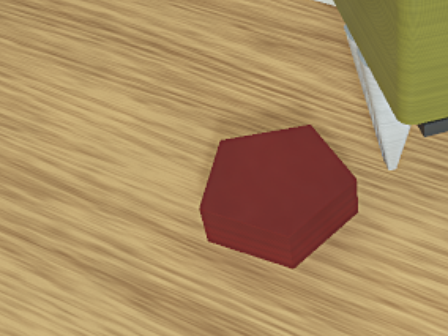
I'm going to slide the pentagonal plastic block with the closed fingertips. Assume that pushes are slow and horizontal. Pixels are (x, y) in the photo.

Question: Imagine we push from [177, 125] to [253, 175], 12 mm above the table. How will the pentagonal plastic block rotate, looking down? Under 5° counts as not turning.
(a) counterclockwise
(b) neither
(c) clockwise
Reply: b
